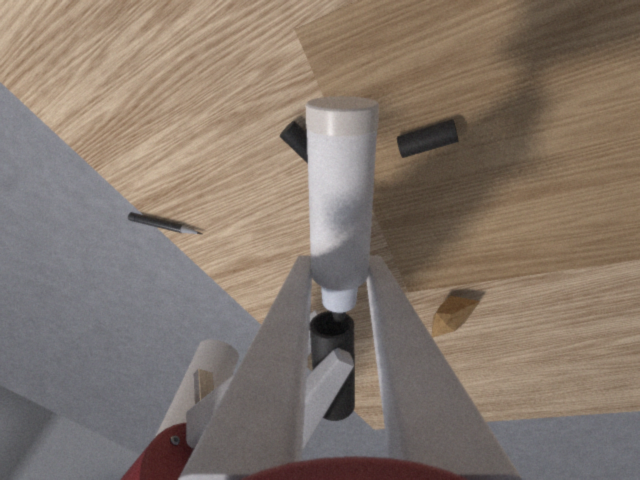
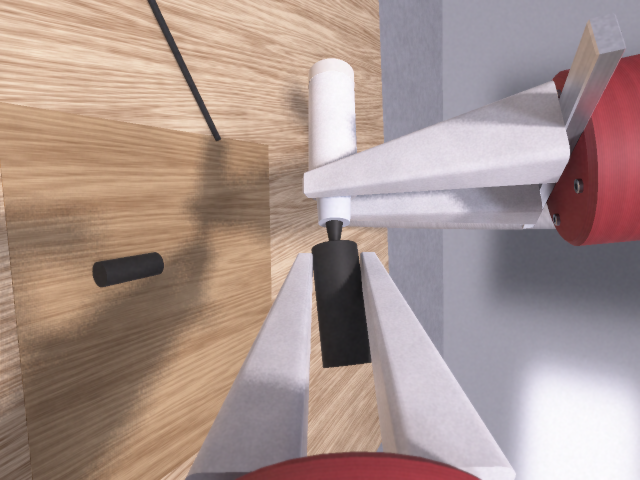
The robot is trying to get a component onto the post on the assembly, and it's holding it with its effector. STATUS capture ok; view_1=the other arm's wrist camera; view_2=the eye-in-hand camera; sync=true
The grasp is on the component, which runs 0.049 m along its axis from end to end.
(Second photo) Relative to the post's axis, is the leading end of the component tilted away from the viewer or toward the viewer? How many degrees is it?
Toward, 0.3°
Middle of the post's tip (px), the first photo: (338, 318)
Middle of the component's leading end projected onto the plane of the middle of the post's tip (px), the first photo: (331, 319)
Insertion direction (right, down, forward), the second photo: [-0.02, -0.95, 0.31]
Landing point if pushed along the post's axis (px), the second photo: (334, 240)
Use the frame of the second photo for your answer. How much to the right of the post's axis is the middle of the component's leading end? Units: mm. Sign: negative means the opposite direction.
-0.3
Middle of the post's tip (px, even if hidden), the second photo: (334, 243)
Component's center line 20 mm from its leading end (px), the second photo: (339, 292)
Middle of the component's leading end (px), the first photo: (331, 323)
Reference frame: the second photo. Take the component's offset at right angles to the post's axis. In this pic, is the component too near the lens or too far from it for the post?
Too near
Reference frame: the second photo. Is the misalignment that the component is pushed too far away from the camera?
No
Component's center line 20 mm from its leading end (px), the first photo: (333, 358)
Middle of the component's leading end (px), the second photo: (334, 246)
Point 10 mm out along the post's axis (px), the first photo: (338, 335)
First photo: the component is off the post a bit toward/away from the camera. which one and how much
toward, 0.8 mm
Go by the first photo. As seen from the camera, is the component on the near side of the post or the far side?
near
